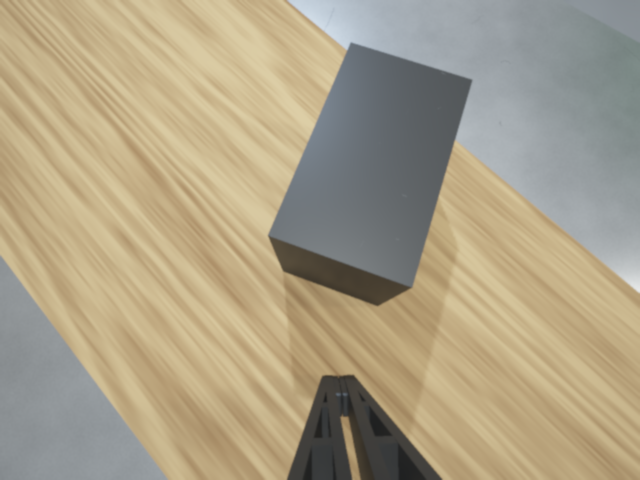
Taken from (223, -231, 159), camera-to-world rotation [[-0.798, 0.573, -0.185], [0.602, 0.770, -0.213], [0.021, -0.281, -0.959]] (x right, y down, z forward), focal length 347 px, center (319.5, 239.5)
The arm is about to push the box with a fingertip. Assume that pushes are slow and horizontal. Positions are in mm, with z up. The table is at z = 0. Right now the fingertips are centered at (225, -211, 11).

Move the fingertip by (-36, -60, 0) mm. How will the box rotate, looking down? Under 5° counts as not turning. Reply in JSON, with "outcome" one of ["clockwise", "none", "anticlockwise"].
{"outcome": "clockwise"}

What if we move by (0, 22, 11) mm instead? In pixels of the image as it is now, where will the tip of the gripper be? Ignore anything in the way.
(378, 442)

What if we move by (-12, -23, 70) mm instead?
(339, 298)
